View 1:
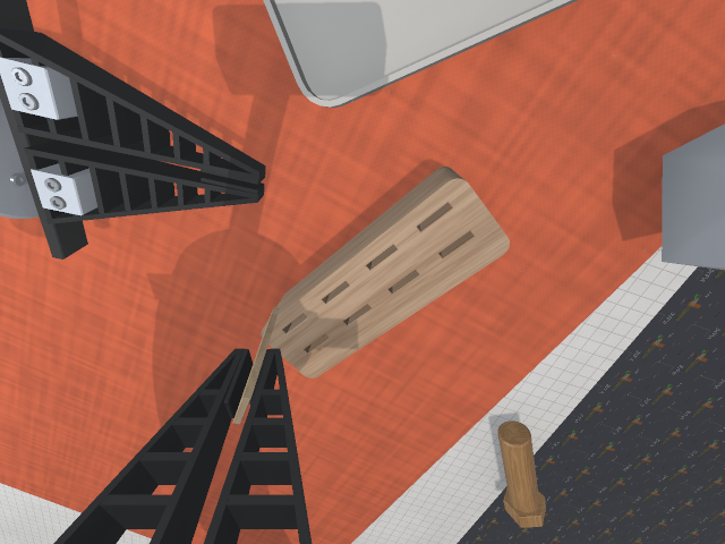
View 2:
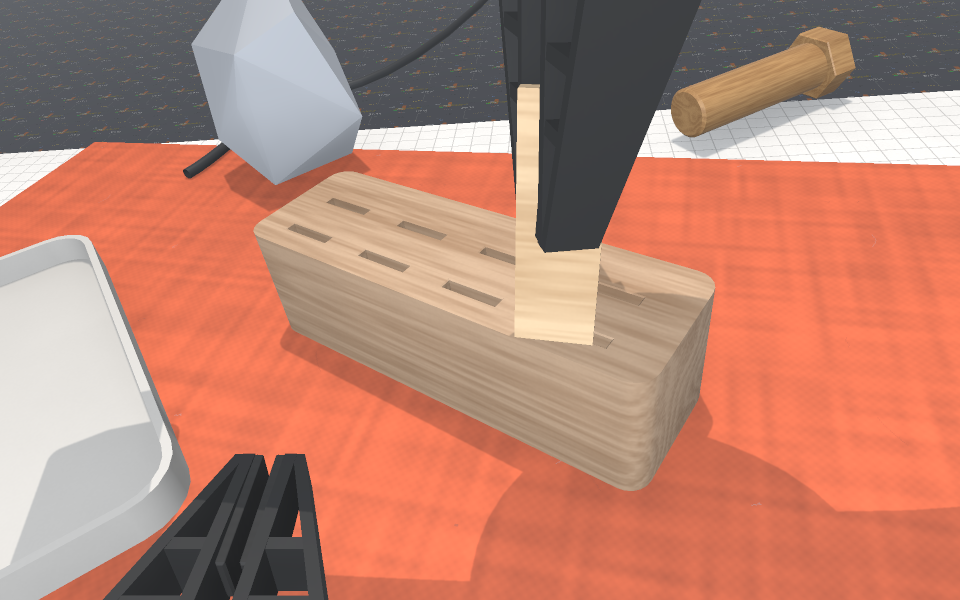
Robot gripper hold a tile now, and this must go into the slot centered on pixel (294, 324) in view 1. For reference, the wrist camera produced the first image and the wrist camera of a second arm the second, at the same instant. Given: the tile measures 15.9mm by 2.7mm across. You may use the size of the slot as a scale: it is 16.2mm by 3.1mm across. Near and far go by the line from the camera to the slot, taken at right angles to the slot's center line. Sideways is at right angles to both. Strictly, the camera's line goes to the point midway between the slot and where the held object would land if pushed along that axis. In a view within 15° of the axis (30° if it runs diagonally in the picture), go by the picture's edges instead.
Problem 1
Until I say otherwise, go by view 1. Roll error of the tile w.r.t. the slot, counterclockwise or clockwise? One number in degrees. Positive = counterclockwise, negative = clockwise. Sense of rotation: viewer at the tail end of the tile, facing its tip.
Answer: 24

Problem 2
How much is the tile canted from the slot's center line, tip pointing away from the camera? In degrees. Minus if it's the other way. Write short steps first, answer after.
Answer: Tip at [272, 318]
50 mm back along its center line: [241, 410]
If it were straight, that would be at [223, 398]
The difference has a component of 5.0 px farther from the camera
At about 1.95 px/mm, that's 5.0 / 1.95 = 2.6 mm
Its tail end leans asin(2.6 / 50) = 3° that way, so its tip points closer to the camera
So: -3

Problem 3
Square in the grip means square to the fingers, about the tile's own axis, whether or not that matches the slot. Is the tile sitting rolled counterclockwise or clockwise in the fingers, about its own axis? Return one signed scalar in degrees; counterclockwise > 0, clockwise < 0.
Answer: -24

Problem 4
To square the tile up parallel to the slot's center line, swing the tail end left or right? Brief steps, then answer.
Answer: Tip at [272, 318]
50 mm back along its center line: [241, 410]
If it were straight, that would be at [223, 398]
The difference has a component of 21.7 px right
At about 2.89 px/mm, that's 21.7 / 2.89 = 7.5 mm
Its tail end leans asin(7.5 / 50) = 9° that way, so its tip points left
So: left

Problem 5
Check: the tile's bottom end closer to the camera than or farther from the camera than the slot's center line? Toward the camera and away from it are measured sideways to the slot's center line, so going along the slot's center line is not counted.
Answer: closer
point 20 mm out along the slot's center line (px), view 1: [282, 348]
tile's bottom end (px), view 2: [553, 338]
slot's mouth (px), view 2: [576, 330]
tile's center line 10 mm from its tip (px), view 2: [555, 296]
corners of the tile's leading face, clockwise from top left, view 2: [516, 330], [593, 338], [592, 346], [514, 337]
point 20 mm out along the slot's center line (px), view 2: [574, 258]
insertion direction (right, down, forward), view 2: [0.11, 0.77, 0.63]
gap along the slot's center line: 7.7 mm
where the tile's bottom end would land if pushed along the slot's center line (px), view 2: [555, 364]
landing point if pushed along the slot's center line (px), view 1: [277, 310]
